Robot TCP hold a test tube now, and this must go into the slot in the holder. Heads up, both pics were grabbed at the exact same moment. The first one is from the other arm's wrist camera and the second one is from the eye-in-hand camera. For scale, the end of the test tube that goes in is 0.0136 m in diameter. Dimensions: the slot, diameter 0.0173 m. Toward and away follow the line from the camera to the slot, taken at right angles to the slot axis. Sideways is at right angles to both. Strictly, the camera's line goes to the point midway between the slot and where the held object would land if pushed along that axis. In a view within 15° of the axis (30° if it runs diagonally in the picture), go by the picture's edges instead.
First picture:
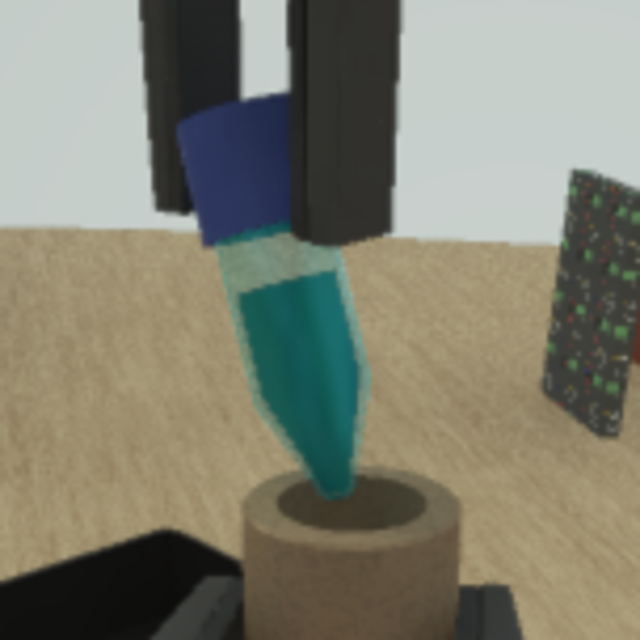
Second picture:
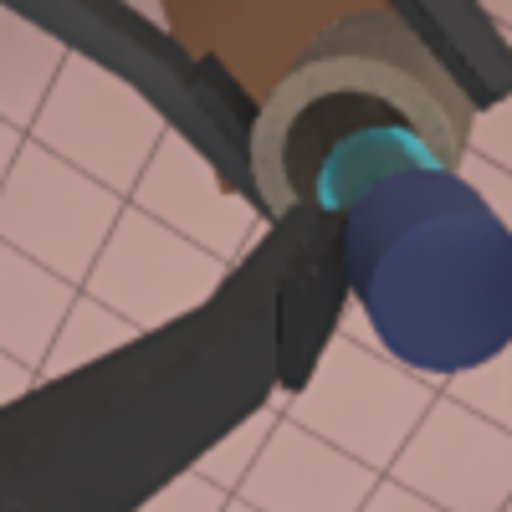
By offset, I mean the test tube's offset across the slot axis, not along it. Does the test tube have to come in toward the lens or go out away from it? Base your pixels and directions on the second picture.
out
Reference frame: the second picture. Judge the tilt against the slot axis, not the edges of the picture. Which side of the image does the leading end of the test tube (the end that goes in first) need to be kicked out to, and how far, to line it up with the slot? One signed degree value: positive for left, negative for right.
-18°
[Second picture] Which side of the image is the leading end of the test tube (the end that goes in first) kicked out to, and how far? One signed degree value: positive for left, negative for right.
18°
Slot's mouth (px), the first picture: (352, 502)
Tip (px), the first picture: (339, 497)
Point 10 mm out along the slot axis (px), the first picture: (353, 418)
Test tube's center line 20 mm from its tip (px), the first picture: (296, 324)
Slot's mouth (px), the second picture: (352, 159)
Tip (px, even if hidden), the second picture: (357, 151)
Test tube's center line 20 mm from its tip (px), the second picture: (394, 207)
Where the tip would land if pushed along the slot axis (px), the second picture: (358, 149)
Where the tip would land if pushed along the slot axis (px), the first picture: (339, 503)
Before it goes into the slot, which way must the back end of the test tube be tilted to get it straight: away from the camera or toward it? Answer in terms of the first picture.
The back end must be tilted 14° toward the camera.
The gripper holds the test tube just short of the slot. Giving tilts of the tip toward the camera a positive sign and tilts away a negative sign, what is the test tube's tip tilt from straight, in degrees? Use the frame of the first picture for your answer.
+14°
